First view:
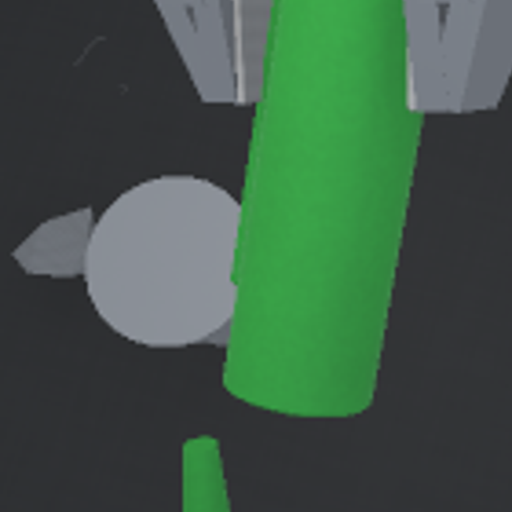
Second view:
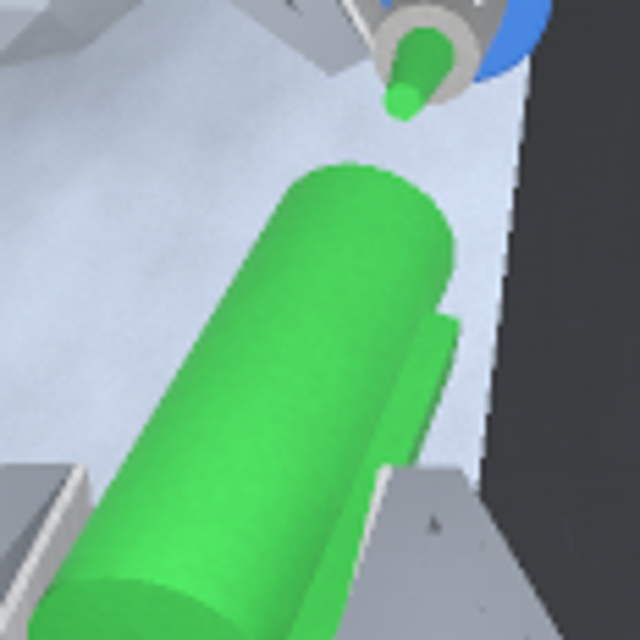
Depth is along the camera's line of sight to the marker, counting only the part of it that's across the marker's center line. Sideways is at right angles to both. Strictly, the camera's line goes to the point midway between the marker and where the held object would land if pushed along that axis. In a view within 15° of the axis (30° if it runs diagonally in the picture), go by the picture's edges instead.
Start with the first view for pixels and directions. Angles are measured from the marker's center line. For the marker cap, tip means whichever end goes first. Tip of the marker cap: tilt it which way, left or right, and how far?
12° to the right
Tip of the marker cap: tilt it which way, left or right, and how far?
12° to the right
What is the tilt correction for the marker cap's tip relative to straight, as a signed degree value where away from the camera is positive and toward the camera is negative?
+4°
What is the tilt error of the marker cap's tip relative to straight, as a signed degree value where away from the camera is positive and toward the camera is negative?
-4°
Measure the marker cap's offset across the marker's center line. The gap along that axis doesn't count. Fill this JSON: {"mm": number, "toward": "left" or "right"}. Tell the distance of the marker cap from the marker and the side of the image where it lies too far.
{"mm": 8.7, "toward": "right"}
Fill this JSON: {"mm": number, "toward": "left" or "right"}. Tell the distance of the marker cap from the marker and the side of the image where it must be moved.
{"mm": 8.7, "toward": "left"}
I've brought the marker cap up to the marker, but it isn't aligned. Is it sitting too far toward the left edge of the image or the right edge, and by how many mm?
The right edge, 8.7 mm
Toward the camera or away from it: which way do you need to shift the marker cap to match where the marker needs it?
Toward
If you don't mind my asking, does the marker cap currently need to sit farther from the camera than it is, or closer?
closer
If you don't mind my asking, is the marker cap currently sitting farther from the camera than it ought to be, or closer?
farther
